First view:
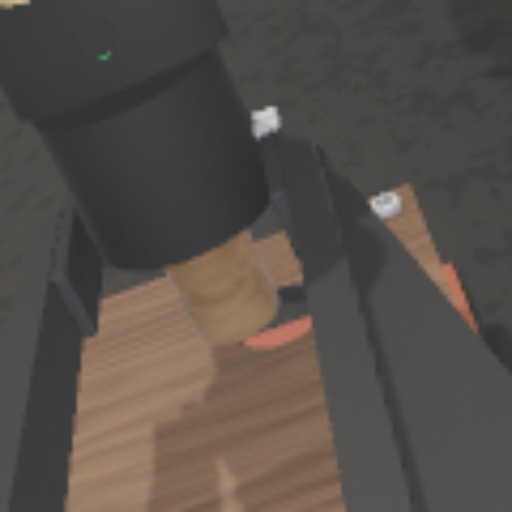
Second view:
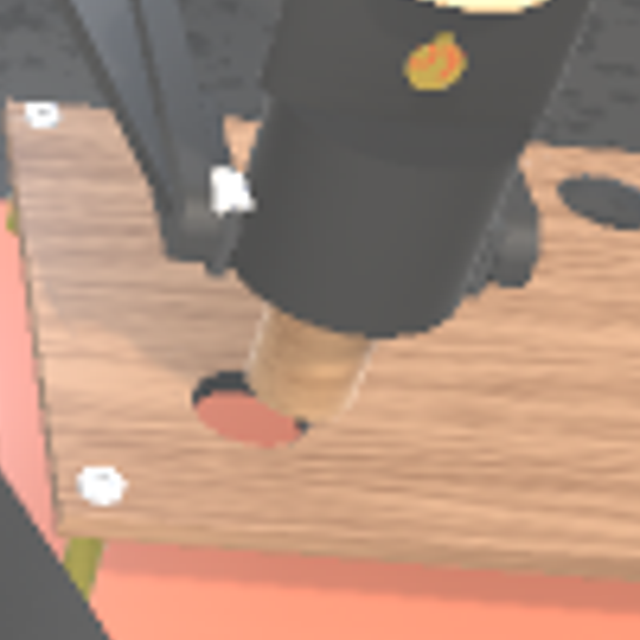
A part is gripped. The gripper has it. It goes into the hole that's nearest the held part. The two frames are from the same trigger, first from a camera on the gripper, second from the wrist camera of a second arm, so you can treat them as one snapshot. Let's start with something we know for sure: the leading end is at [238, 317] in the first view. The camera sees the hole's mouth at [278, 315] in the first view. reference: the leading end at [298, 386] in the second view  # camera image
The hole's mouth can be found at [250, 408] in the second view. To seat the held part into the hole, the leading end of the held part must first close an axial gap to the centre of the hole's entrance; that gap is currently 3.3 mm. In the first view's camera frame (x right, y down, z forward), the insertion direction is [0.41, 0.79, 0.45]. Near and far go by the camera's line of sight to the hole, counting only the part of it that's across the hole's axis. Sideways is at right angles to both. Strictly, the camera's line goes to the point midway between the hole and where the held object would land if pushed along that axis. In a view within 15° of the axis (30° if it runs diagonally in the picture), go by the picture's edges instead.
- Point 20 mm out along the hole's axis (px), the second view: [288, 290]
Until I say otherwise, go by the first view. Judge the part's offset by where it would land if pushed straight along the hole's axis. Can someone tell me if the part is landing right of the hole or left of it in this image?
It's landing left of it.
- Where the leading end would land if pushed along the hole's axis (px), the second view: [292, 404]
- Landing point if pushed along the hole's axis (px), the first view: [245, 332]
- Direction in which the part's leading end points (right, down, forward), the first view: [0.41, 0.82, 0.41]
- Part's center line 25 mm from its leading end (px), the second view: [351, 240]
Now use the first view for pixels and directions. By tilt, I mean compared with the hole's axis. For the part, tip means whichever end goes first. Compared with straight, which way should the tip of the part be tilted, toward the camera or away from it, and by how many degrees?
Away from the camera, 3°
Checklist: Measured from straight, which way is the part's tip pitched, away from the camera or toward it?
The tip is pitched 3° toward the camera.
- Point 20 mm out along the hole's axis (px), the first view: [234, 221]
